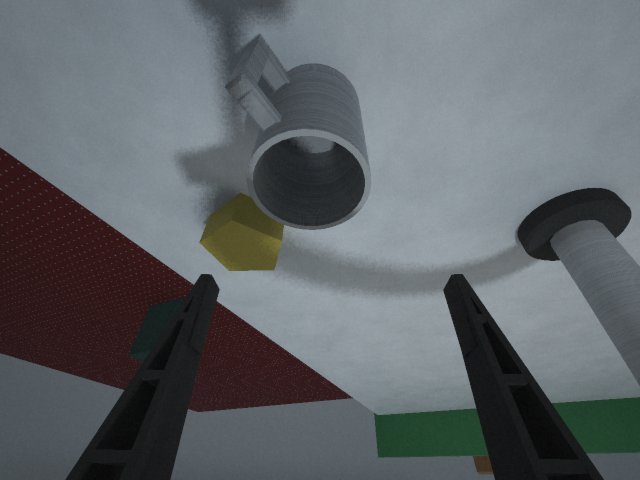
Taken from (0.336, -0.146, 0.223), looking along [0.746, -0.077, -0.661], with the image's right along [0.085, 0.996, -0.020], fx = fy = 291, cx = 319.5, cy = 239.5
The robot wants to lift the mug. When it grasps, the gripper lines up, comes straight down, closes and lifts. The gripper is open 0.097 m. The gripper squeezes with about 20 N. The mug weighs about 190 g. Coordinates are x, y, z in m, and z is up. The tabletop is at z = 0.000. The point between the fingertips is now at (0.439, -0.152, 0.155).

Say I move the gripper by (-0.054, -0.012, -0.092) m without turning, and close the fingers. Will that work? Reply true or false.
true

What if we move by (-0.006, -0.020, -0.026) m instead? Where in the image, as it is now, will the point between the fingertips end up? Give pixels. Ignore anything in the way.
(286, 228)

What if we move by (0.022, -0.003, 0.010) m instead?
(326, 326)

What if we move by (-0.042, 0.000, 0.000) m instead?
(322, 207)

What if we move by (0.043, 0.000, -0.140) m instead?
(332, 170)

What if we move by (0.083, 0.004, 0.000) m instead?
(344, 354)

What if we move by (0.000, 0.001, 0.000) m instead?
(332, 282)

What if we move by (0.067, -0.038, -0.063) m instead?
(284, 261)

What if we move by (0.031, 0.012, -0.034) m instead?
(353, 260)
